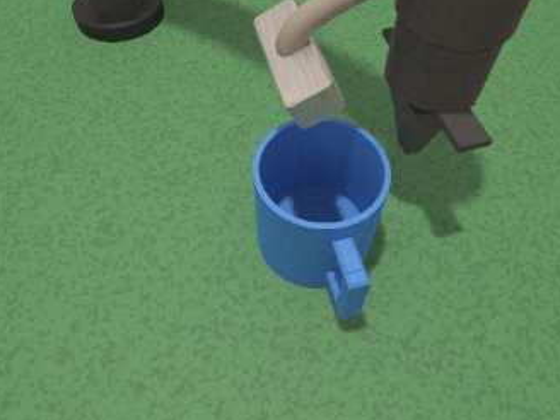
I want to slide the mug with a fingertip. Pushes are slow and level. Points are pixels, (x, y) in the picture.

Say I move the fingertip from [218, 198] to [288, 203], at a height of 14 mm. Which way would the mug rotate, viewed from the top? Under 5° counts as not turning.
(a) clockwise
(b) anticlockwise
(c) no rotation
a
